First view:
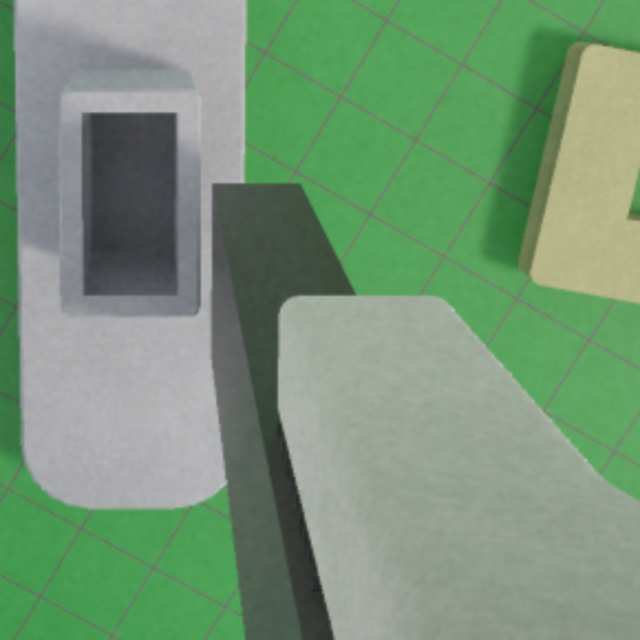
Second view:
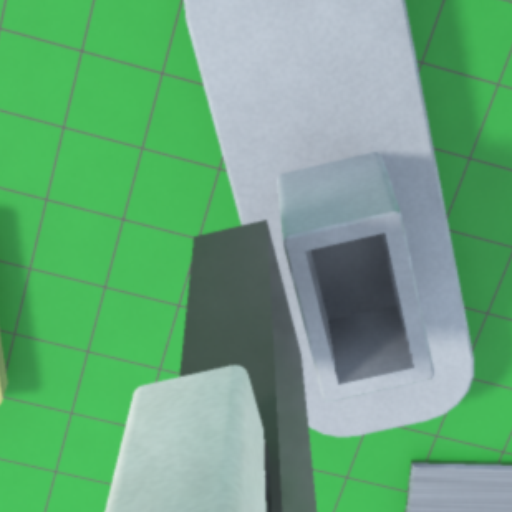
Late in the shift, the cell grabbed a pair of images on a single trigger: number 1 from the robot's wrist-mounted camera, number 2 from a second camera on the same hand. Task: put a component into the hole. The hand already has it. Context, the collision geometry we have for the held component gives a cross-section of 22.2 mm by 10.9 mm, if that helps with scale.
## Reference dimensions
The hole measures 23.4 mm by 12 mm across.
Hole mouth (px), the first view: [129, 205]
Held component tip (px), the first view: [255, 270]
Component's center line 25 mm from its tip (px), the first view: [275, 348]
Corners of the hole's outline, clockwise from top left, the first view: [81, 112], [178, 112], [177, 295], [82, 295]
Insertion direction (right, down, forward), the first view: [0.00, -0.13, 0.99]
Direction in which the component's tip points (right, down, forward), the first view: [0.00, -0.19, 0.98]
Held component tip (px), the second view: [248, 297]
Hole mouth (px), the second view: [361, 311]
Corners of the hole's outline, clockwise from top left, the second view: [305, 251], [385, 232], [414, 368], [338, 384]
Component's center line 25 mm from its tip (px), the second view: [249, 370]
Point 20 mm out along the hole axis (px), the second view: [375, 375]
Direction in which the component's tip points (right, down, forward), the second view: [-0.01, -0.39, 0.92]
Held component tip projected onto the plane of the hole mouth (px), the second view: [248, 289]
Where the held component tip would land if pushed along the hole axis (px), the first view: [253, 264]
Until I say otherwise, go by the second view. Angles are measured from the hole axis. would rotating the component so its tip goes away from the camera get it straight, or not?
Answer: no
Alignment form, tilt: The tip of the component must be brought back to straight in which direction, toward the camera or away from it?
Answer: The tip must be brought back 3° toward the camera.
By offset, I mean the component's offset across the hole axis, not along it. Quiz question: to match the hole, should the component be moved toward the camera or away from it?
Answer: Away from it
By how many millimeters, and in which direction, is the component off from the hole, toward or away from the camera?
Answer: 6 mm toward the camera
